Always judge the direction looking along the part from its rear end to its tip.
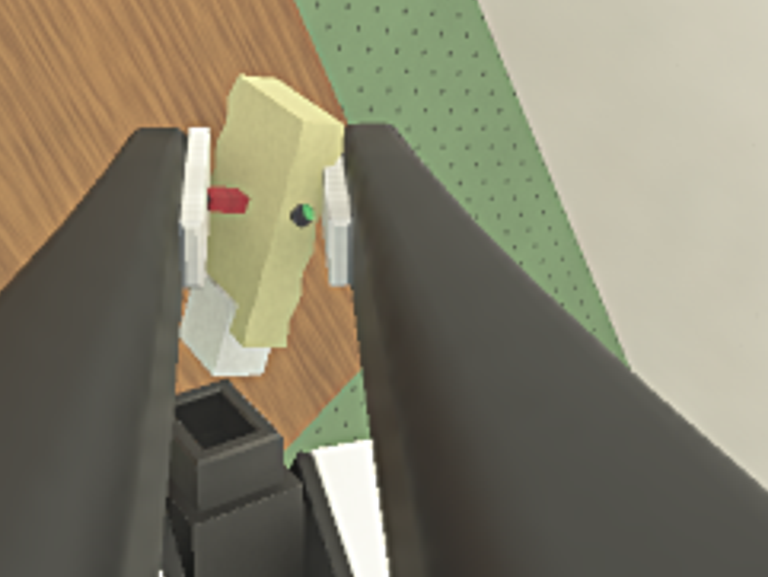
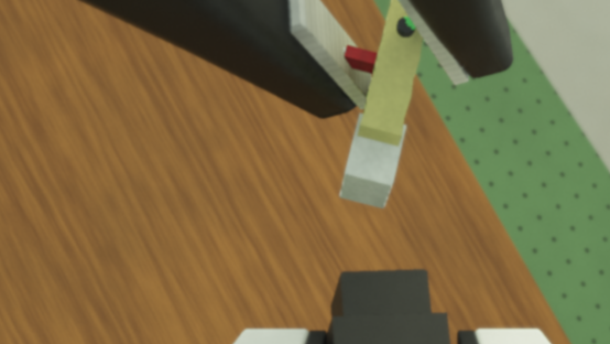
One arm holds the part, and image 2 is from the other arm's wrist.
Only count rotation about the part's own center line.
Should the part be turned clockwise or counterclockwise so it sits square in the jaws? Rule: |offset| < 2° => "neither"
Clockwise
